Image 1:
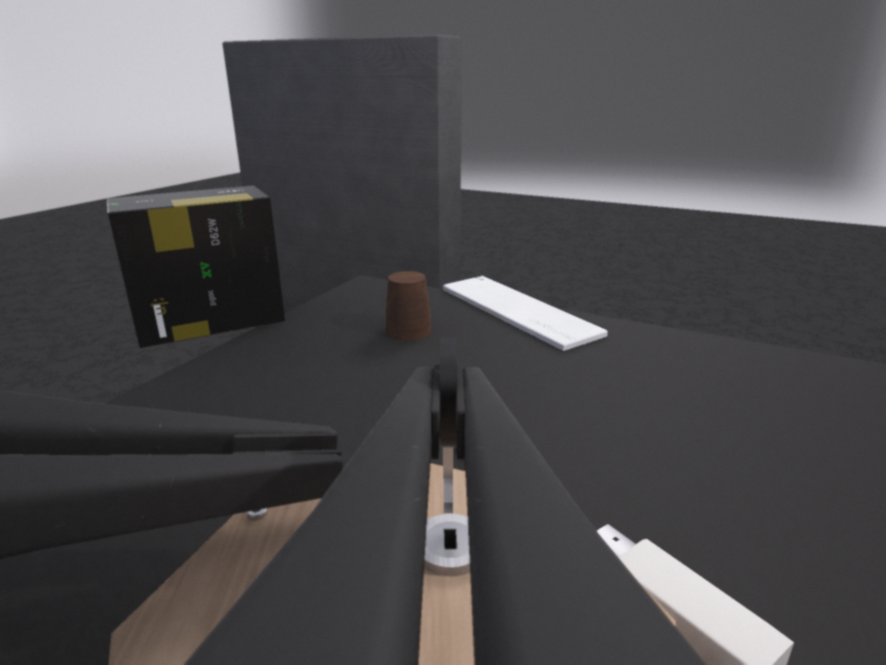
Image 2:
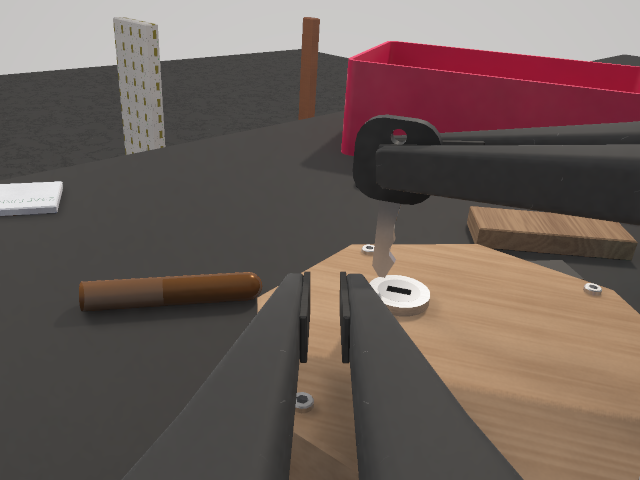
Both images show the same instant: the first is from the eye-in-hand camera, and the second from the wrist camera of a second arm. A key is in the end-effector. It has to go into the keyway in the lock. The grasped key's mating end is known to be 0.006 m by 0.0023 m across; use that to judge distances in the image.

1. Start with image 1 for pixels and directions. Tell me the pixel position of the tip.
[448, 511]
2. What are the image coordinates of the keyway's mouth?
[450, 539]
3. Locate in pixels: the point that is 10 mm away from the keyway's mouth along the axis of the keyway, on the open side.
[450, 505]
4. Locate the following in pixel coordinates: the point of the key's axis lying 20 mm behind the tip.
[448, 442]
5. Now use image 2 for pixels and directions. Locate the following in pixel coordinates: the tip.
[382, 275]
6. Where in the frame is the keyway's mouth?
[399, 290]
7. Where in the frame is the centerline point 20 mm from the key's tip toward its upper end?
[390, 209]
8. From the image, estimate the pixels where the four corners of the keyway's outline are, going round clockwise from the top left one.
[387, 285], [411, 290], [410, 295], [386, 290]
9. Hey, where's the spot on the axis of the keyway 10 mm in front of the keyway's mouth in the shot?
[403, 259]
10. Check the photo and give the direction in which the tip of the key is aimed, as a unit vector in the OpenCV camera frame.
[-0.06, 0.90, 0.44]
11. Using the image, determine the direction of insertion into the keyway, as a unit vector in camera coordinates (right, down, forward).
[-0.06, 0.90, 0.44]
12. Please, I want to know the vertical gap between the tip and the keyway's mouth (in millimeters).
4.0
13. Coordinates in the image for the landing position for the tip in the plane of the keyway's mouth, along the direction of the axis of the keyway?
[380, 287]
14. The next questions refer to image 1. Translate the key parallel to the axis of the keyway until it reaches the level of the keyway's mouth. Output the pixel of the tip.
[448, 524]
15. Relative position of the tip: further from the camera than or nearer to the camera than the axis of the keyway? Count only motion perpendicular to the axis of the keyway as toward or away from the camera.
Further
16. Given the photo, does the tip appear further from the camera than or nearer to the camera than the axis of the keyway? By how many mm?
5.1 mm further
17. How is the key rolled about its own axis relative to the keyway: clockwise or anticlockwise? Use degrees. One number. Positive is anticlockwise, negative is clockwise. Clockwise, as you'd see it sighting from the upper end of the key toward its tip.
-2
